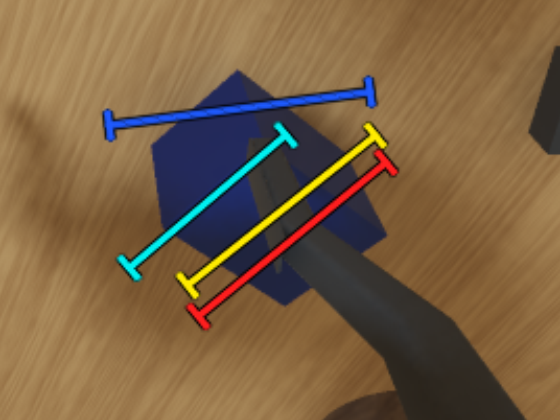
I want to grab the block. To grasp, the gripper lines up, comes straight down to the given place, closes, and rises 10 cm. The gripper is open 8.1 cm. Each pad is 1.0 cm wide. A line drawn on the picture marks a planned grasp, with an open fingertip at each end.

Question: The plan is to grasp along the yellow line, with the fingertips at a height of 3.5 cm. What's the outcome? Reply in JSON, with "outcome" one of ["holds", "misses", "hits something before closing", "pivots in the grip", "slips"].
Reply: {"outcome": "holds"}
